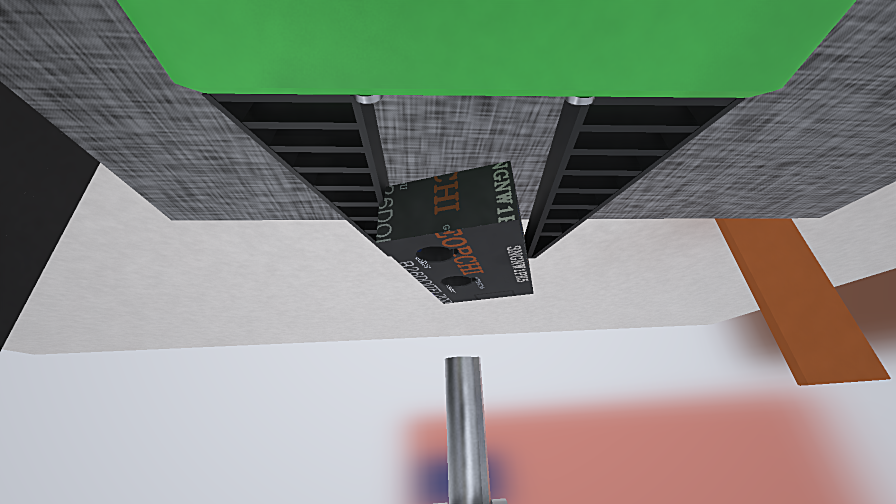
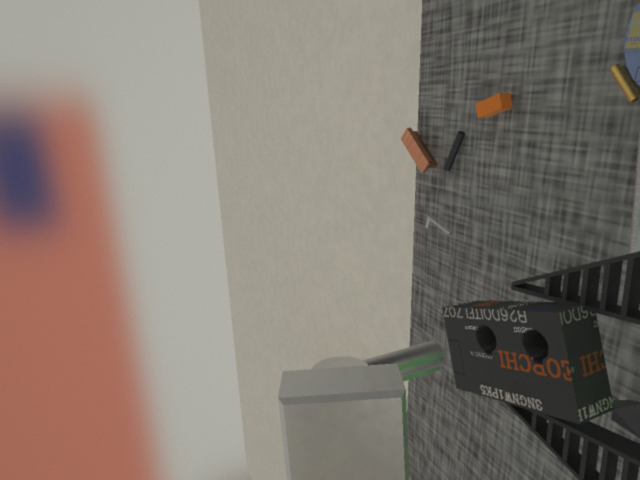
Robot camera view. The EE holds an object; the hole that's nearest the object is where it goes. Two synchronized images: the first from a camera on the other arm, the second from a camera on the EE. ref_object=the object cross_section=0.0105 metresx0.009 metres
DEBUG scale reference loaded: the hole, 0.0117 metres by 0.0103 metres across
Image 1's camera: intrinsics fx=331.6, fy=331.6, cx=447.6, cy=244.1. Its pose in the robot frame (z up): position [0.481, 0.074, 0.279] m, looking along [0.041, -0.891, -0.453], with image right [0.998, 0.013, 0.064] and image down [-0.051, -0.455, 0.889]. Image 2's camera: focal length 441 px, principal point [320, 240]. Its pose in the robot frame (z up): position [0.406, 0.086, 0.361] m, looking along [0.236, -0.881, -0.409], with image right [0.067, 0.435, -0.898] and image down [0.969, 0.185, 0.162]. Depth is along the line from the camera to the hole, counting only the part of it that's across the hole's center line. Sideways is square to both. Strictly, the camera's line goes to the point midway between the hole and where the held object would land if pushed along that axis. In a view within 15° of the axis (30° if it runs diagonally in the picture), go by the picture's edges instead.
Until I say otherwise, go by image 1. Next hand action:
It's lined up and straight, so guide it straight in.
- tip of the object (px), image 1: [459, 358]
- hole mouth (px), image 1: [456, 281]
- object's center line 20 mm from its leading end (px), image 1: [463, 435]
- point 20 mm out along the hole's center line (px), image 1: [459, 344]
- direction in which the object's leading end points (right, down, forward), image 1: [-0.04, -0.90, 0.44]
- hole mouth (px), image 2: [485, 338]
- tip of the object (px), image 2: [435, 353]
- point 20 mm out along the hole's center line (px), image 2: [444, 350]
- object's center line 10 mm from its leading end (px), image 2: [413, 359]
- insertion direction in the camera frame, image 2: [0.90, -0.13, 0.41]
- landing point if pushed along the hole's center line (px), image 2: [485, 338]
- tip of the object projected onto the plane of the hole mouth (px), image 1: [456, 281]
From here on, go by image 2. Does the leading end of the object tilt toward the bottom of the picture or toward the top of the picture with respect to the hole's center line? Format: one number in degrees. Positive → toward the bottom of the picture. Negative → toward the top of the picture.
-0.2
